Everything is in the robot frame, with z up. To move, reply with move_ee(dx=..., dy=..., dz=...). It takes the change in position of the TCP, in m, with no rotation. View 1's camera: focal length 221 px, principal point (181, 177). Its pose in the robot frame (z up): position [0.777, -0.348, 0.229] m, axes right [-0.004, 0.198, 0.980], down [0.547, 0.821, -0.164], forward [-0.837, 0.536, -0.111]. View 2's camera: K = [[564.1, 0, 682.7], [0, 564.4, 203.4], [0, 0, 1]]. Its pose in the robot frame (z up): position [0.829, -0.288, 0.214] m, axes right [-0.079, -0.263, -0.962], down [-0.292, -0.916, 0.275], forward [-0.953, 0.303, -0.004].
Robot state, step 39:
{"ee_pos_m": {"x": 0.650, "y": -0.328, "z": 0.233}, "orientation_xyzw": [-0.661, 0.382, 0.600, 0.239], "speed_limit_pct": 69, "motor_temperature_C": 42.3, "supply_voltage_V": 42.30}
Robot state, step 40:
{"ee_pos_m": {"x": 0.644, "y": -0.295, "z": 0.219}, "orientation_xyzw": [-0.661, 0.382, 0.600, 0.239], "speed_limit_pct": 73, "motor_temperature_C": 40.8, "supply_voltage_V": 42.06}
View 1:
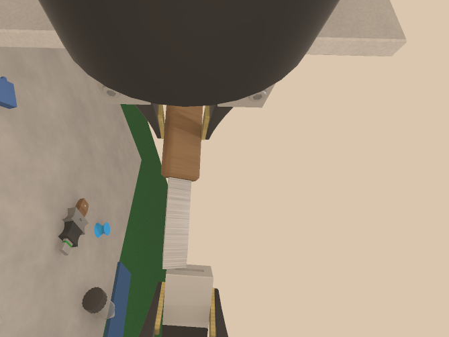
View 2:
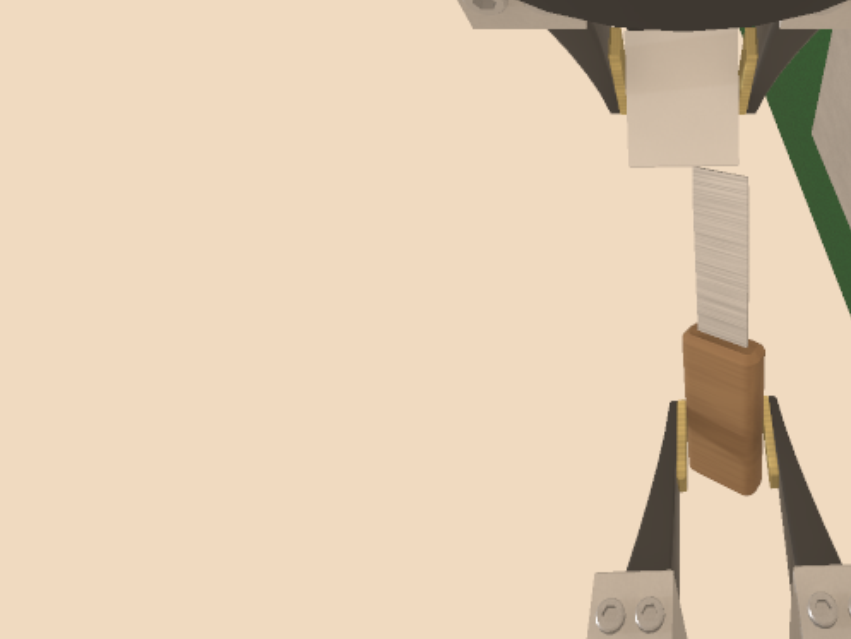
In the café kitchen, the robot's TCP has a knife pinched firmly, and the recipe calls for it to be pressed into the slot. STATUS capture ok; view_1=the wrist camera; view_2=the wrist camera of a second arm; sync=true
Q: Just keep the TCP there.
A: move_ee(dx=0.000, dy=0.000, dz=0.000)
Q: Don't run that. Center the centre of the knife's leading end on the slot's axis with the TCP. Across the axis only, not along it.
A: move_ee(dx=-0.002, dy=0.003, dz=0.008)
